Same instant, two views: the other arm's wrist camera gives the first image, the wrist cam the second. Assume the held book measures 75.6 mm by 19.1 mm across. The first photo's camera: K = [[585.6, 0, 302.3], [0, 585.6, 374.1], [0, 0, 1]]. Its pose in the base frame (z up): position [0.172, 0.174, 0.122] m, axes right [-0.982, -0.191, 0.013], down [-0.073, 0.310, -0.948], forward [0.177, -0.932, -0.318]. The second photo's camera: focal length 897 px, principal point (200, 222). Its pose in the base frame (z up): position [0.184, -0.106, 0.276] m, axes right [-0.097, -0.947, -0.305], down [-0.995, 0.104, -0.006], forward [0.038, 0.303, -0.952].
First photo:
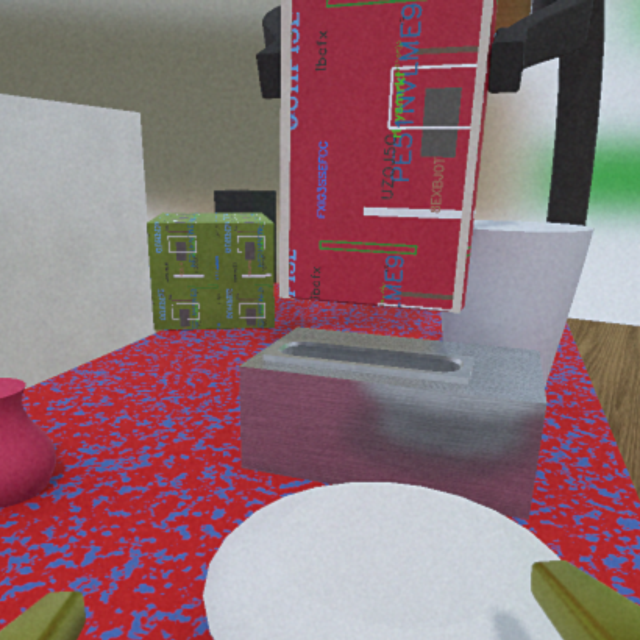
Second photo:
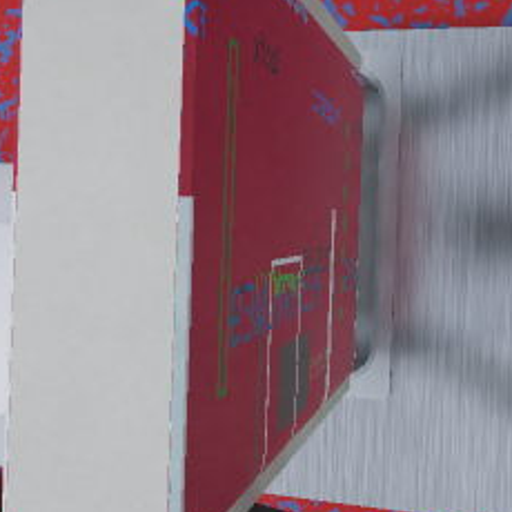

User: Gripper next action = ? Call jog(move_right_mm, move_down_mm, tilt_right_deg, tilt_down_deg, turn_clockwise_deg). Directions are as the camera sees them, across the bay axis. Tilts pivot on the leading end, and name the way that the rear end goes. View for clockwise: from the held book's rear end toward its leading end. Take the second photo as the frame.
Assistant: jog(-0.1, -0.2, 0, 0, 0)
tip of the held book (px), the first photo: (371, 301)
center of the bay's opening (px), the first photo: (368, 355)
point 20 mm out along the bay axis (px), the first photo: (370, 309)
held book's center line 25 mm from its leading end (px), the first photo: (374, 240)
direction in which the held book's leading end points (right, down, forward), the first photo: [-0.02, 0.95, 0.32]
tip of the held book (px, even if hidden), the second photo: (317, 223)
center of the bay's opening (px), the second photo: (334, 223)
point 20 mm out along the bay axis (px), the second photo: (320, 222)
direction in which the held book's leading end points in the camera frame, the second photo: [0.30, 0.00, 0.95]
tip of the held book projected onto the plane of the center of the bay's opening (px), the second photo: (334, 223)
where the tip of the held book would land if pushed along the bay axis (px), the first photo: (368, 355)
